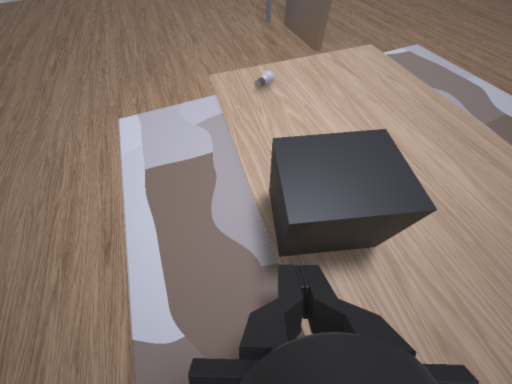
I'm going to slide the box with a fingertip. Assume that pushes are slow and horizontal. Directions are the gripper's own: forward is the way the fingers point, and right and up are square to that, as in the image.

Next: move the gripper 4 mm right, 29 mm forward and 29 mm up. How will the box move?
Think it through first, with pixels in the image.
The push goes from (297, 279) to (297, 219).
In the image, it goes mostly up.
The center of mass is at (328, 197).
The push's line passes left of the center of mass.
Pushing up, left of the center of mass, turns it clockwise.
Answer: It slides, and turns clockwise by about 15° (seen from above).

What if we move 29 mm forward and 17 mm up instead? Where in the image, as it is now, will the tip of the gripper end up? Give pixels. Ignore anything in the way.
(291, 234)

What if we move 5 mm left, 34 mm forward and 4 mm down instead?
(283, 255)

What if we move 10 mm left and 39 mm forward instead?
(276, 247)

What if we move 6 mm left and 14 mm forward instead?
(286, 266)

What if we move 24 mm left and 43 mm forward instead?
(259, 245)

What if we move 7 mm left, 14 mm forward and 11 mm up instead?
(285, 252)

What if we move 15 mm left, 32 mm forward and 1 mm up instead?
(271, 250)
